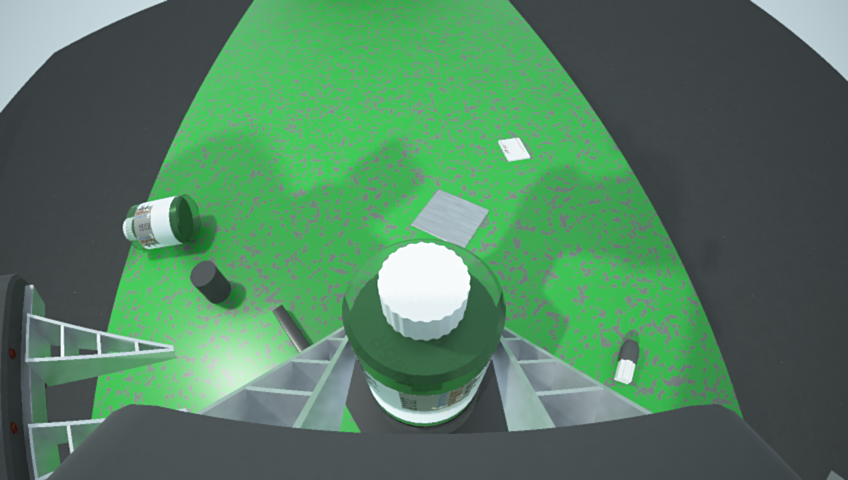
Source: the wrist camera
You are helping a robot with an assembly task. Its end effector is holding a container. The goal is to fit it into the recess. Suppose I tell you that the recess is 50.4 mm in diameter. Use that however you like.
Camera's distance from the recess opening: 19.1 cm
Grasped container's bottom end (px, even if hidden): (424, 374)
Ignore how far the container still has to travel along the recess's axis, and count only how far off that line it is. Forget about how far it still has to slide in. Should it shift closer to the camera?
No
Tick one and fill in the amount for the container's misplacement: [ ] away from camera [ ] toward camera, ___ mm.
Toward camera, 3.2 mm
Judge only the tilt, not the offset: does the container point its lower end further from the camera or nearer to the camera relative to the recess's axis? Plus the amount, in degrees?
0 degrees
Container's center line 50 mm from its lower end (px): (424, 329)
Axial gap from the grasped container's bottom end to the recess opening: 13.7 mm
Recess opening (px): (425, 375)
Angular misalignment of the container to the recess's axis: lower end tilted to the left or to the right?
Left
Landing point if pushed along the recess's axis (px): (425, 382)
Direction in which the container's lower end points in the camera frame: [0.00, 0.59, 0.80]
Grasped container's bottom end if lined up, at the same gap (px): (423, 367)
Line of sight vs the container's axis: 17 degrees
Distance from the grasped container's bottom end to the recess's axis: 3.2 mm
